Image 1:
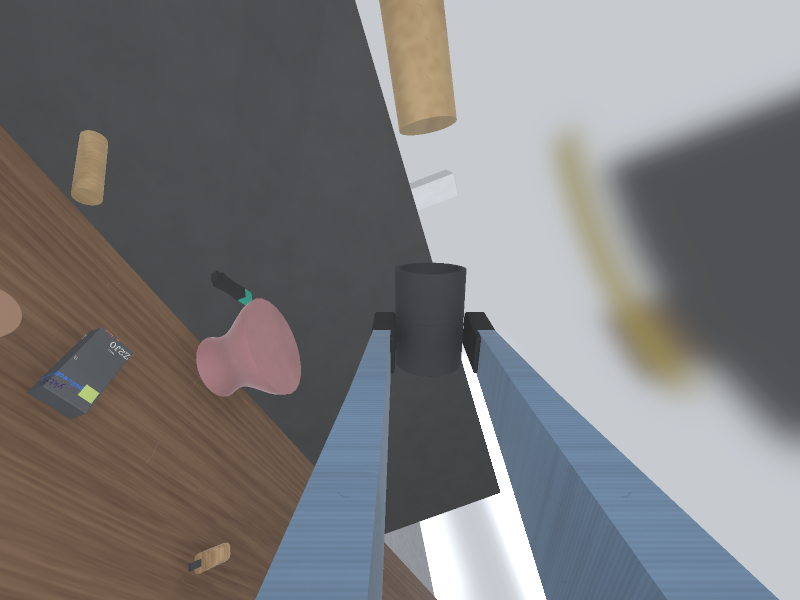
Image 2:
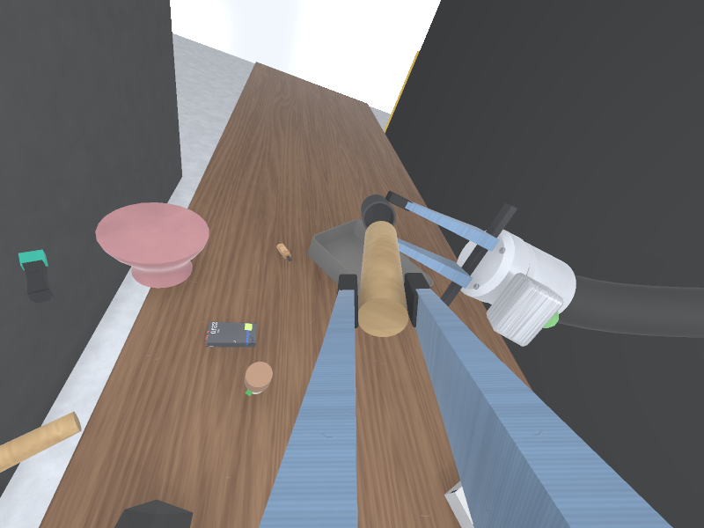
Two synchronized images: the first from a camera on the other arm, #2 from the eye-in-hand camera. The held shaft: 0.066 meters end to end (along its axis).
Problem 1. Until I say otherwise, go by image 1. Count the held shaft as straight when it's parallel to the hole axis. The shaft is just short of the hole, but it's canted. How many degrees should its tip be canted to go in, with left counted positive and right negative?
+10°
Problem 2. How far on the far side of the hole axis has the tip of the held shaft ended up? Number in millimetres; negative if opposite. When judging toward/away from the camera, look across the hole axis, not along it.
+2.4
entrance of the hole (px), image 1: (430, 268)
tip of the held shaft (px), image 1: (427, 126)
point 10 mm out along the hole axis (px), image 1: (430, 236)
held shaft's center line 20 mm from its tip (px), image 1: (417, 48)
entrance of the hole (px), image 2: (379, 218)
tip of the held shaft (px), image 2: (380, 235)
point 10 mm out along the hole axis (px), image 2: (380, 221)
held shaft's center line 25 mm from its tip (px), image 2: (381, 258)
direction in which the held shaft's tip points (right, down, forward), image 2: [0.08, -0.50, 0.86]
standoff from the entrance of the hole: 42.1 mm
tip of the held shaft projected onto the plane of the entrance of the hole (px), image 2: (374, 218)
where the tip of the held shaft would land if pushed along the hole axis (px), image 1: (424, 266)
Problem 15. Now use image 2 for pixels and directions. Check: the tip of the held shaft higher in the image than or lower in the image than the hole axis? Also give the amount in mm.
0.3 mm lower
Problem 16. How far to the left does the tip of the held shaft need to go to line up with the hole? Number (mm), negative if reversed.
-2.9
